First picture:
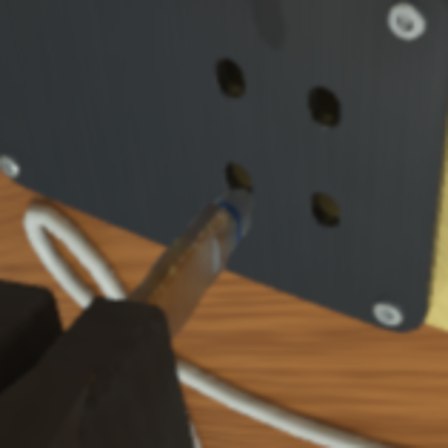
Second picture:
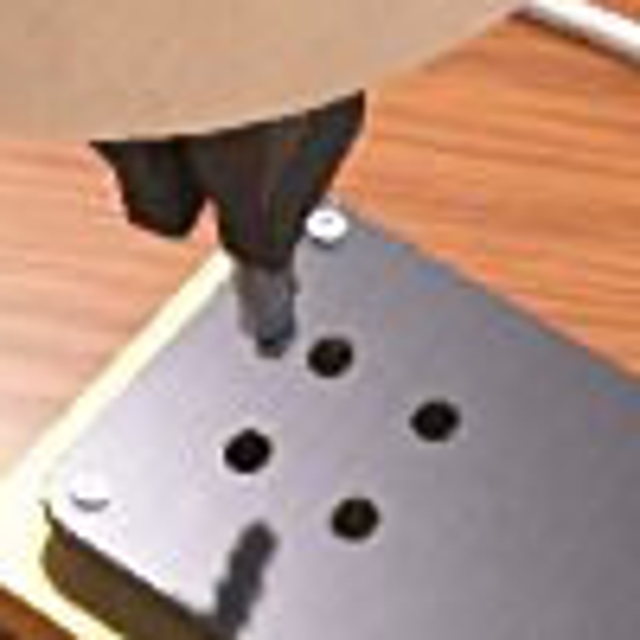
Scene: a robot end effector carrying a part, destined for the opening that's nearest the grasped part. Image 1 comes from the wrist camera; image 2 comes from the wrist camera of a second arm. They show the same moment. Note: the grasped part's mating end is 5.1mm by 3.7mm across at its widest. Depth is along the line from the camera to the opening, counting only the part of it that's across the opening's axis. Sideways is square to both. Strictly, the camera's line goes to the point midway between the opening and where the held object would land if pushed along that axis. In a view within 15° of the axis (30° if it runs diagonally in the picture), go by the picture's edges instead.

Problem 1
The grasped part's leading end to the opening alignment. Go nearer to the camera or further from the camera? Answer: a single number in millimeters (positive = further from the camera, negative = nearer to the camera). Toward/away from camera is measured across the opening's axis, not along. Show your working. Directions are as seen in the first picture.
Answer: The first picture: tip at (244, 200), opening at (323, 108)
The second picture: tip at (277, 350), opening at (248, 451)
Let g be the gap along the axis, d the offset away from the first picture's camera, and s the offset to the right in the first picture
s ≈ -0.2 mm
In the first picture it looks 13.1 mm out along the axis: 0.7 g + 0.71 d = 13.1
In the second picture it looks 0.0 mm across the axis (right is positive): 0.79 d - 0.61 s = 0.0
Solving: g = 18.9 mm, d = -0.2 mm
=> 0.2
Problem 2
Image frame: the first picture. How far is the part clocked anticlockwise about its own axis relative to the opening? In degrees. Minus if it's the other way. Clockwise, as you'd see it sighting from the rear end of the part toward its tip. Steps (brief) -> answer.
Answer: Across its tip, its midline runs from (236, 198) to (252, 202)
Matched to the opening, that would run from (236, 198) to (252, 202)
So it's rolled about 0°
=> 0
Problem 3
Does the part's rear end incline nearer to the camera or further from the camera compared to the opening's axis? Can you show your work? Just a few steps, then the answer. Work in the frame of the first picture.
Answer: Tip at (244, 200)
10 mm back along its center line: (207, 246)
If it were straight, that would be at (195, 261)
The difference has a component of 15.6 px nearer to the camera
At about 5.49 px/mm, that's 15.6 / 5.49 = 2.8 mm
Its rear end leans asin(2.8 / 10) = 16° that way, so its tip points further from the camera
=> Nearer
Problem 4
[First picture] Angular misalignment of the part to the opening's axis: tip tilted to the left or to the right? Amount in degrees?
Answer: 0 deg
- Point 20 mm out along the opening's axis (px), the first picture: (239, 209)
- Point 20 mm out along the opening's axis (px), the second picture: (280, 341)
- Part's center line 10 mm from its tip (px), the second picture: (268, 299)
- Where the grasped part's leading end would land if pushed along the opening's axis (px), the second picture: (248, 453)
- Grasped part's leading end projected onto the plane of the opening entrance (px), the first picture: (322, 106)
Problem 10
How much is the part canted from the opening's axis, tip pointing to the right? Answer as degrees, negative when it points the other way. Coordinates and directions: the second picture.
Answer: 13
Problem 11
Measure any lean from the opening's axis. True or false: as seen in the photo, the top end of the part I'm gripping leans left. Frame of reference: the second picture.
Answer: True
